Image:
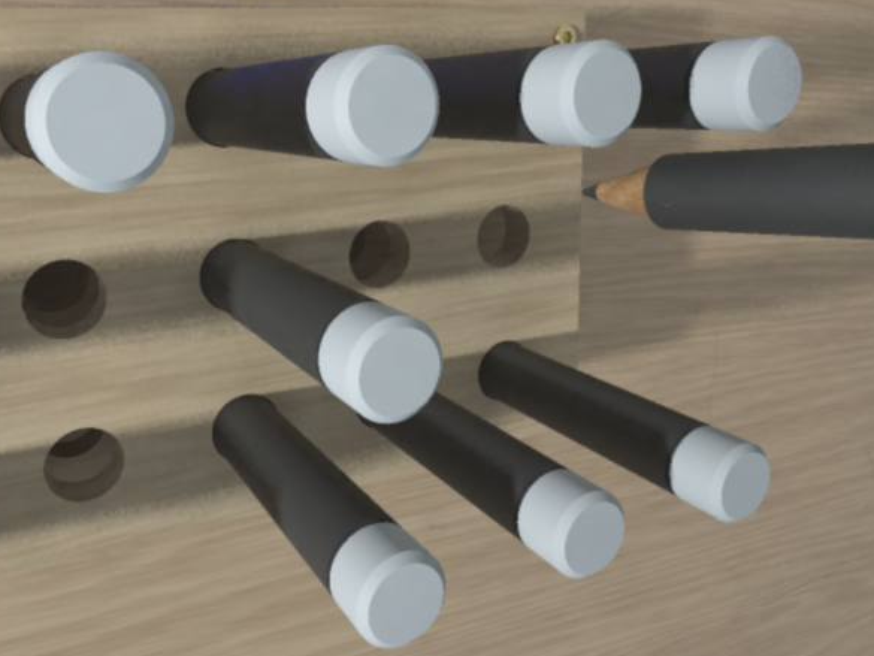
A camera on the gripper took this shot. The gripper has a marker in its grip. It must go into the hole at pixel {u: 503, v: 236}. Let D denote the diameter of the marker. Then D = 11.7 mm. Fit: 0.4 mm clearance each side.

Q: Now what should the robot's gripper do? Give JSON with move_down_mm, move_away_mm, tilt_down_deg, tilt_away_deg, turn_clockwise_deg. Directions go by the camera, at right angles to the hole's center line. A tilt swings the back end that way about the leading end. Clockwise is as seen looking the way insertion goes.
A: {"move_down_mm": 10.6, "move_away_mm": -2.2, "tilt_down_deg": 6, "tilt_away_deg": -2, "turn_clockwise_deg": 0}
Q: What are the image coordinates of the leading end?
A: (584, 192)
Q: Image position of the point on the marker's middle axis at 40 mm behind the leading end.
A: (821, 191)
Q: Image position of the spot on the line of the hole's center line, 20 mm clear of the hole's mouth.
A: (577, 253)
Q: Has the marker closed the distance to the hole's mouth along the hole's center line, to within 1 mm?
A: no
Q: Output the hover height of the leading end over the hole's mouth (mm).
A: 16.1 mm
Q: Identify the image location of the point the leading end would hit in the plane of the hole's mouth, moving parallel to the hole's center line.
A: (524, 184)
